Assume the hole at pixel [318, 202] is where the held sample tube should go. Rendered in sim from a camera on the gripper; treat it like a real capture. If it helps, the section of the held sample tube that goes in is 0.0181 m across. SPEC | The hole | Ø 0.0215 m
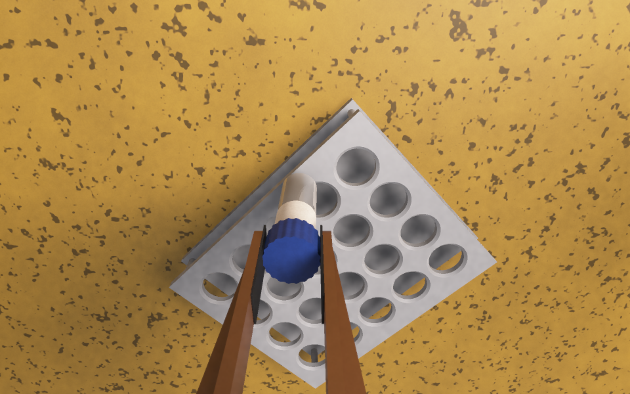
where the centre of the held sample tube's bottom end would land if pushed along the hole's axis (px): (299, 183)
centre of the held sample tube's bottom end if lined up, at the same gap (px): (319, 207)

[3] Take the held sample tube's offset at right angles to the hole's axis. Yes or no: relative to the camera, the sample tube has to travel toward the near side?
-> No

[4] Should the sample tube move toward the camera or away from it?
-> away
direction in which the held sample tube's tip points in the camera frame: [0.02, -0.48, 0.88]

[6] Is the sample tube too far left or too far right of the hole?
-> left
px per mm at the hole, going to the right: 1.8

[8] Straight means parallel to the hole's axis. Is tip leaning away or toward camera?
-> toward

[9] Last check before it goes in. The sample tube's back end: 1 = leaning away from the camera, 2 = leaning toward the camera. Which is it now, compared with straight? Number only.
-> 1
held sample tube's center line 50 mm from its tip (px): (293, 242)
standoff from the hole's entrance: 6.2 mm
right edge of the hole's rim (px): (338, 200)

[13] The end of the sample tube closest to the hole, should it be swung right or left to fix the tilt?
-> It should be swung left.

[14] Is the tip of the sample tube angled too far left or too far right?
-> Too far right
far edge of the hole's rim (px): (319, 219)
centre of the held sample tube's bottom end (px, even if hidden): (299, 187)
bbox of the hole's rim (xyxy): [299, 184, 337, 218]
